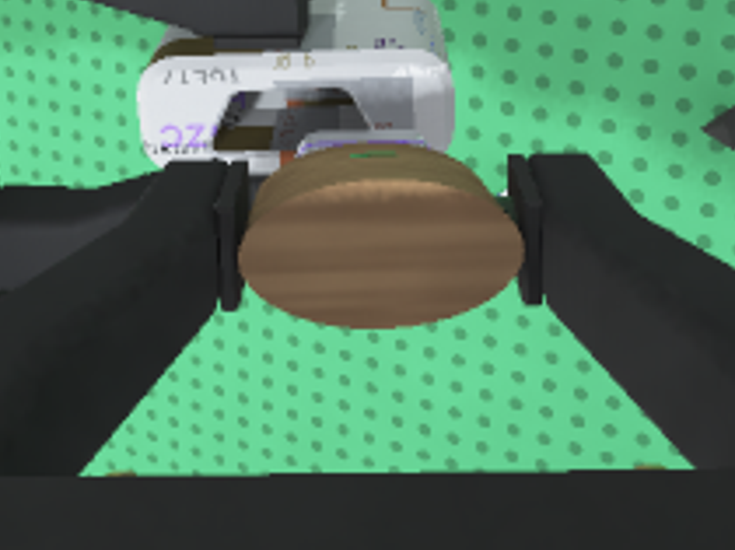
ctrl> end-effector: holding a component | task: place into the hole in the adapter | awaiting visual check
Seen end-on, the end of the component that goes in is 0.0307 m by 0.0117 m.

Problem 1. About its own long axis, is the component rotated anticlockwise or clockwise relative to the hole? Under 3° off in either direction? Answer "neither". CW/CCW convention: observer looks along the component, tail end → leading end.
neither
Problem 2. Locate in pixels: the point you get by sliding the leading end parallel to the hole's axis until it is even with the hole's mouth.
(362, 144)
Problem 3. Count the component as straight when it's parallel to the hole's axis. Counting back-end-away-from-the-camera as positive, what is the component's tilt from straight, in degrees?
-17 degrees
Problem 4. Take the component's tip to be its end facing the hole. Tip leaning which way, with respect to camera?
Away from the camera.
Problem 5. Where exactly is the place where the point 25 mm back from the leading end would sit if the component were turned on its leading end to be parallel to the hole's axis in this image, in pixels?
(362, 233)
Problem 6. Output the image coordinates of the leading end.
(362, 161)
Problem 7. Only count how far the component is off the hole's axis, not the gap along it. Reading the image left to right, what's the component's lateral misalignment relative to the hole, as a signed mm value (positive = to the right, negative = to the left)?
+13.8 mm
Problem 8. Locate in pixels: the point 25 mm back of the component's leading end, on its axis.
(368, 189)
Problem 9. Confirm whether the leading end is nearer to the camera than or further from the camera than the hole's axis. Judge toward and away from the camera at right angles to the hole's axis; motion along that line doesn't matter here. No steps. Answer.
further
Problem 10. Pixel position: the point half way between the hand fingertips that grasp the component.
(378, 202)
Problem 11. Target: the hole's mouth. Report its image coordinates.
(291, 121)
